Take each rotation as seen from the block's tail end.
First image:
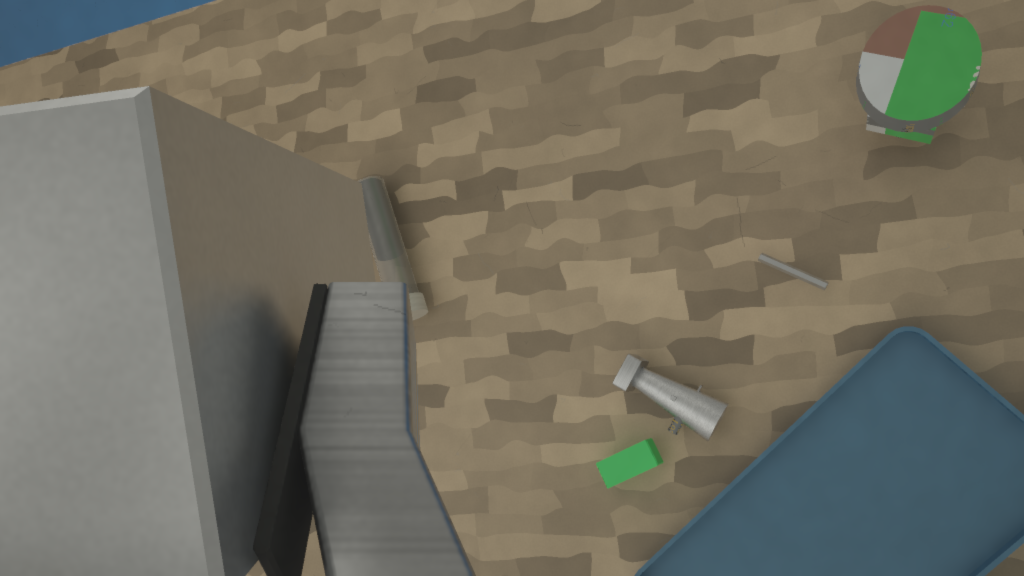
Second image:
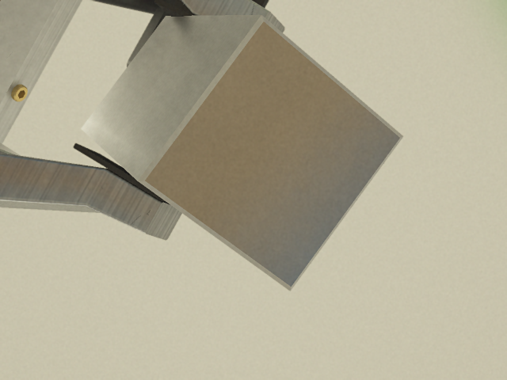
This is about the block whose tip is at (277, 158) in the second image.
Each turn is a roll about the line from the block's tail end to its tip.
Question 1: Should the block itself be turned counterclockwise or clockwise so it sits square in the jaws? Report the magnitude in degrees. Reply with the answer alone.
Clockwise, 8°
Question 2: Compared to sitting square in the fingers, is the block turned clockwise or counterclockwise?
Counterclockwise
